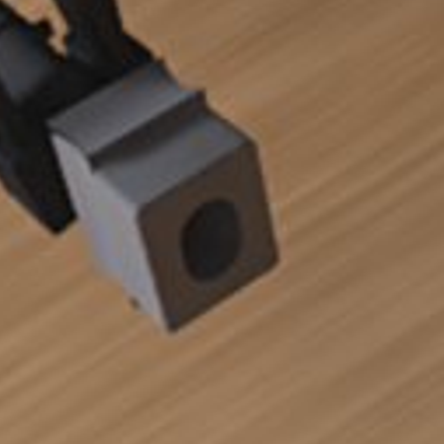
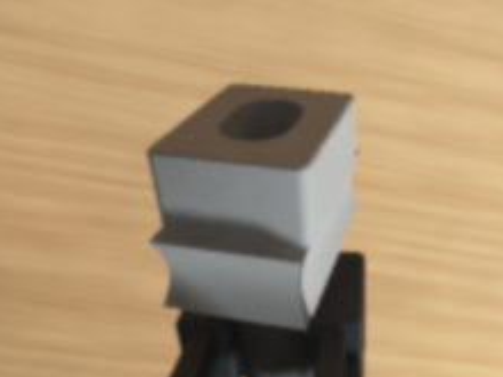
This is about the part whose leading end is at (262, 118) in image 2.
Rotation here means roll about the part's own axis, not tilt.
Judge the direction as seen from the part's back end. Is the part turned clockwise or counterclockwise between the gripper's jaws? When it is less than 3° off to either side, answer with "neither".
Counterclockwise
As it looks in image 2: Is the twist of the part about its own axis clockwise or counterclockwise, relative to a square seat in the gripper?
Clockwise
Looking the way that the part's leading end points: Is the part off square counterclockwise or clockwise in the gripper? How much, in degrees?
Counterclockwise, 11°
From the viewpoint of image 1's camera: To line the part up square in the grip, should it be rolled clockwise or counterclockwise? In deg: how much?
Counterclockwise, 11°
